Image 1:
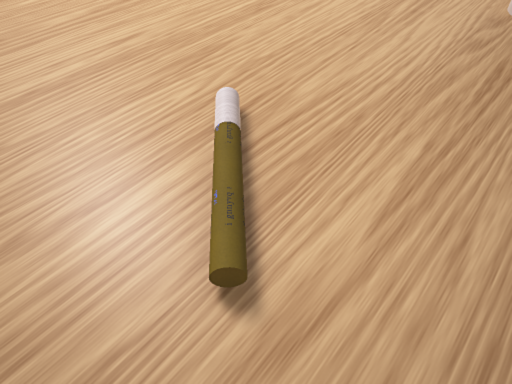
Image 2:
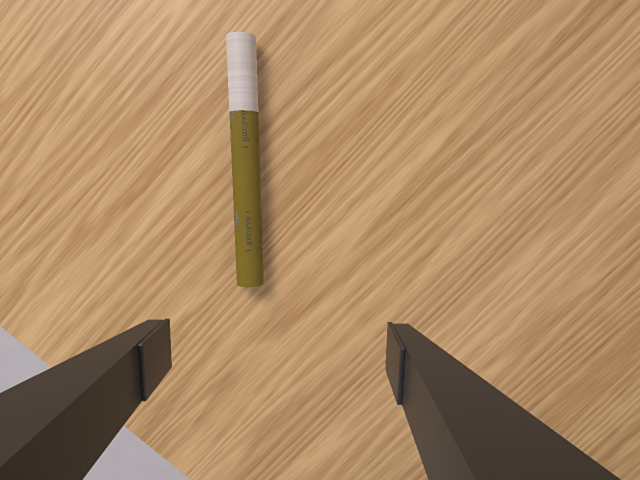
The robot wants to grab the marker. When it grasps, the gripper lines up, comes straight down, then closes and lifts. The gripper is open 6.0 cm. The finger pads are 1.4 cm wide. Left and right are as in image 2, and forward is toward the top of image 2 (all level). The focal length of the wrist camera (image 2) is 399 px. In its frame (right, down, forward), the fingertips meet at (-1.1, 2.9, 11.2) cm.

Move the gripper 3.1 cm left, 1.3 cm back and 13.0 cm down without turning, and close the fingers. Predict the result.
It's held firmly, and lifts cleanly.

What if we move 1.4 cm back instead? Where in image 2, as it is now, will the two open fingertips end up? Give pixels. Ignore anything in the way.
(174, 388) and (384, 391)

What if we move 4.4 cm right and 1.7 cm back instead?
(327, 399) and (536, 402)

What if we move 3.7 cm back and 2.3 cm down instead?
(201, 415) and (372, 418)
